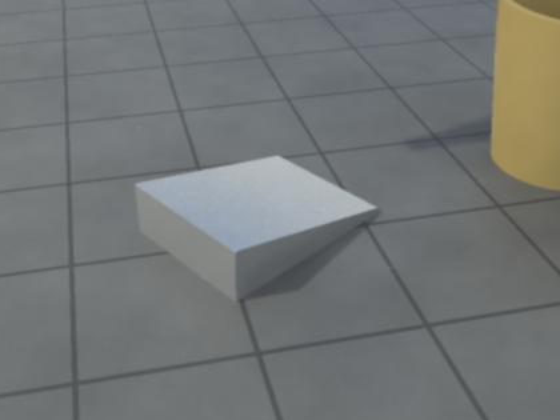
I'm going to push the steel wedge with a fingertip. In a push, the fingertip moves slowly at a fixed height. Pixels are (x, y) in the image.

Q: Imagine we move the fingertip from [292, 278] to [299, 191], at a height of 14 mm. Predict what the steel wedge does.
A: It slides, and turns counterclockwise by about 25° (seen from above).
